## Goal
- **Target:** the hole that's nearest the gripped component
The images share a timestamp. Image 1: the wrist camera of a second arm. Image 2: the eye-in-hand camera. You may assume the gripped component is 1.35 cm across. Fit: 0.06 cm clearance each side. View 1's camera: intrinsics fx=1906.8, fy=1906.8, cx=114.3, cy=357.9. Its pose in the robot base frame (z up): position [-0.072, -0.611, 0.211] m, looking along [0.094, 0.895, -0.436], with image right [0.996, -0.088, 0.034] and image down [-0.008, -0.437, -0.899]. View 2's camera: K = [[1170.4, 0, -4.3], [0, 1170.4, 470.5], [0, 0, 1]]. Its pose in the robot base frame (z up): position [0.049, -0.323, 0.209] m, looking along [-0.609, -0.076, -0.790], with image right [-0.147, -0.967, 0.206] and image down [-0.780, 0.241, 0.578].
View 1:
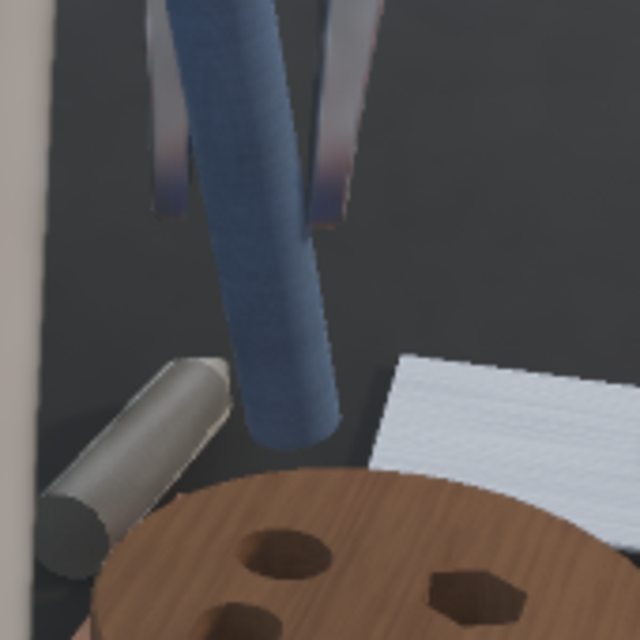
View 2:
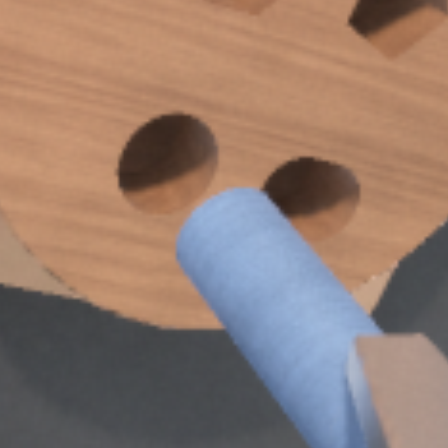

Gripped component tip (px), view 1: (293, 421)
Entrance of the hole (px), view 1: (283, 553)
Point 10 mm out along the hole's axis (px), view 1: (288, 496)
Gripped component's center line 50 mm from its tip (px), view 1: (239, 117)
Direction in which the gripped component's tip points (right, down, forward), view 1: [0.19, 0.82, 0.54]
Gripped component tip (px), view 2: (224, 233)
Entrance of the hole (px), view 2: (168, 165)
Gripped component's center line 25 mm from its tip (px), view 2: (328, 366)
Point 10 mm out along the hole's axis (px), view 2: (192, 193)
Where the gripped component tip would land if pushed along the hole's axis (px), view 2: (166, 166)
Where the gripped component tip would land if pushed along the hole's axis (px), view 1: (282, 553)

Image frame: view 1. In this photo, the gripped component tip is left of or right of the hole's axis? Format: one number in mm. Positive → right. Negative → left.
0

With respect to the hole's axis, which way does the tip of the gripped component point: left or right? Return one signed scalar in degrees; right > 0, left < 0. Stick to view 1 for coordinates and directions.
12

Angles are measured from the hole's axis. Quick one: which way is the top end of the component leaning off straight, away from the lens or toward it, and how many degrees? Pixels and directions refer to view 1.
Toward the lens, 9°

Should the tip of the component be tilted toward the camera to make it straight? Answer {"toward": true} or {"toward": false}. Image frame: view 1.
{"toward": true}

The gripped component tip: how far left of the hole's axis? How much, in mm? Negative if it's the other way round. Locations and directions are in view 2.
0
